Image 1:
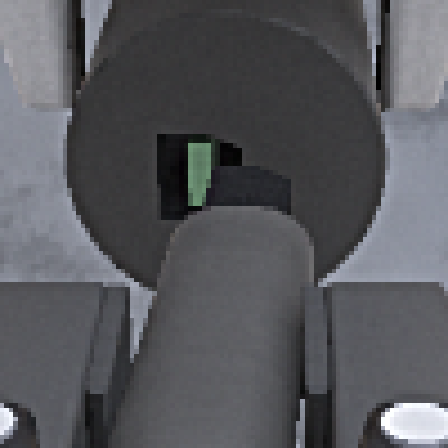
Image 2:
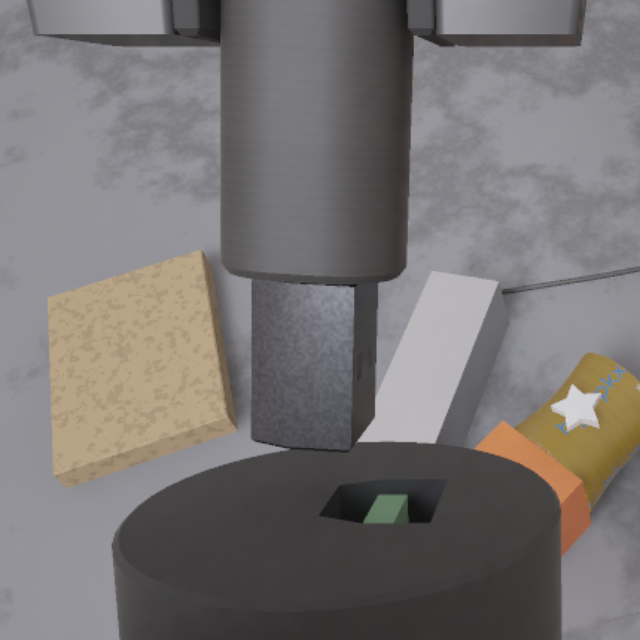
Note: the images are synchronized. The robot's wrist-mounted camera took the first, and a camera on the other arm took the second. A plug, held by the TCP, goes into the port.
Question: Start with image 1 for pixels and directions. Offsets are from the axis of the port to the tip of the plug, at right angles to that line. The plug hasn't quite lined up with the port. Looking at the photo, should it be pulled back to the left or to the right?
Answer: It should be pulled back to the left.

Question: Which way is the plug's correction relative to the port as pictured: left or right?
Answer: Left

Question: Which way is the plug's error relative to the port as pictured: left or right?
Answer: Right

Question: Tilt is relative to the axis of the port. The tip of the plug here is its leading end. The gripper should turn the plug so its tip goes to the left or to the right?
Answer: So the tip goes to the left.
